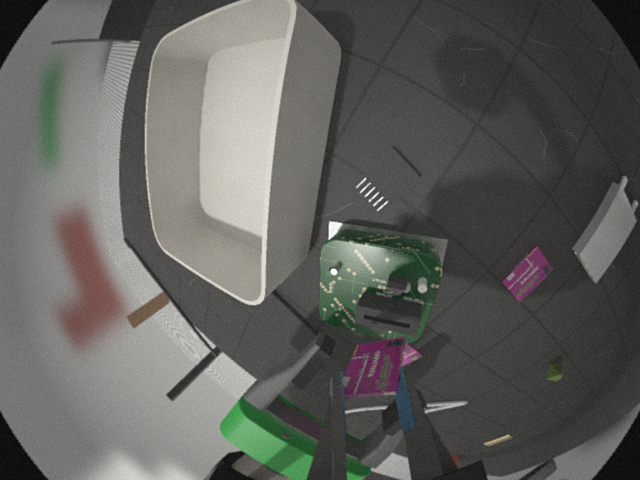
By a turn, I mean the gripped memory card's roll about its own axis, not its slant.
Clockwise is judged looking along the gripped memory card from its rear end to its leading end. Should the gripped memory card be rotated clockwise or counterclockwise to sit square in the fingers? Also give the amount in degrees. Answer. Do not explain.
Clockwise, 26.3°

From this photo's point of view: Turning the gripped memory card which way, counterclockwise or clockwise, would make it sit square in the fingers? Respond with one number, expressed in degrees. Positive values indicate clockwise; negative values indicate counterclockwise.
+26.3

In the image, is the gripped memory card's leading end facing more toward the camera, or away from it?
Away

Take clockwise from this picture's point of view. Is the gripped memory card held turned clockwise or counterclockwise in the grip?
Counterclockwise

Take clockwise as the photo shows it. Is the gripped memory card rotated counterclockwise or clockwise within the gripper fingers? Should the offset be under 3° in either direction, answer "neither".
Counterclockwise
